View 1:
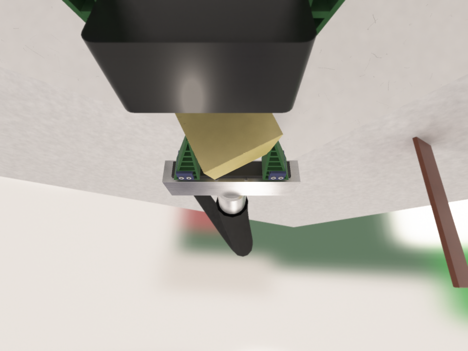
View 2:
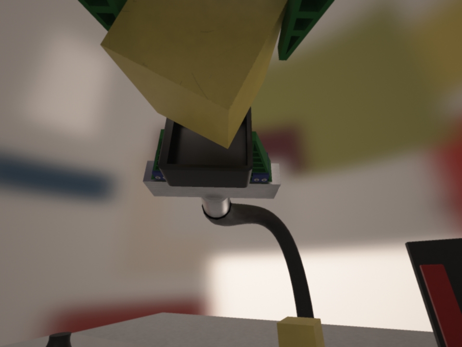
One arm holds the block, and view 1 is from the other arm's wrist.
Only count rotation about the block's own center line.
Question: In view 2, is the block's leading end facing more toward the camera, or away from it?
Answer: away
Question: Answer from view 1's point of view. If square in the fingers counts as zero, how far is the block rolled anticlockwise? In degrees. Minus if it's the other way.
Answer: 26
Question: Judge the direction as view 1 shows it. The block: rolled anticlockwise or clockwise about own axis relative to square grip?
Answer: anticlockwise
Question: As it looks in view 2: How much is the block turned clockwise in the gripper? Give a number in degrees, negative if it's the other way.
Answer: 26
